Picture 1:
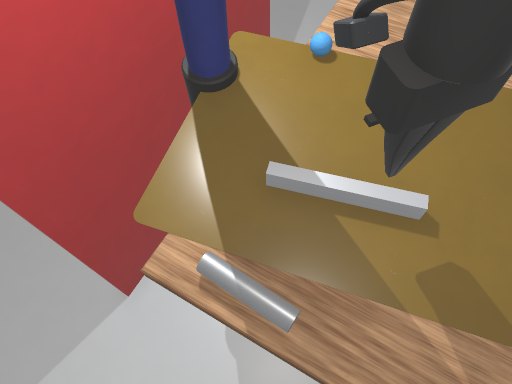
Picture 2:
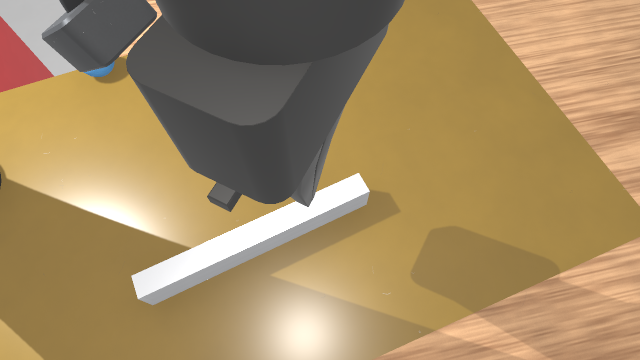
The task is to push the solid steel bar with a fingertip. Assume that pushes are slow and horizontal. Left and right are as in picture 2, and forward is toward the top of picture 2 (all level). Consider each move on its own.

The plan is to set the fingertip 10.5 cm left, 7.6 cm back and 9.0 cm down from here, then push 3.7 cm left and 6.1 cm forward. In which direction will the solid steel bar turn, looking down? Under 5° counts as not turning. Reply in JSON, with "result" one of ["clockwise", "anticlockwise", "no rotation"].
{"result": "clockwise"}

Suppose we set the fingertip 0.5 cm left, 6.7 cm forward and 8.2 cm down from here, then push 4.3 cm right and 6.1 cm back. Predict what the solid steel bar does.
It slides, and turns clockwise by about 25° (seen from above).

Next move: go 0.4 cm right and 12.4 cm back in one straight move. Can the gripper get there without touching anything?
Yes

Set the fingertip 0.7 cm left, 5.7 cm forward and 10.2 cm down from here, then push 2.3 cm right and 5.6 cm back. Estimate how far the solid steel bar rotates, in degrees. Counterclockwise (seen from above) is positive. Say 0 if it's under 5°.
-25

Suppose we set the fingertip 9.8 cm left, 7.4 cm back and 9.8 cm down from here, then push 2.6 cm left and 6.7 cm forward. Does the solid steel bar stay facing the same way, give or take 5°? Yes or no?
No
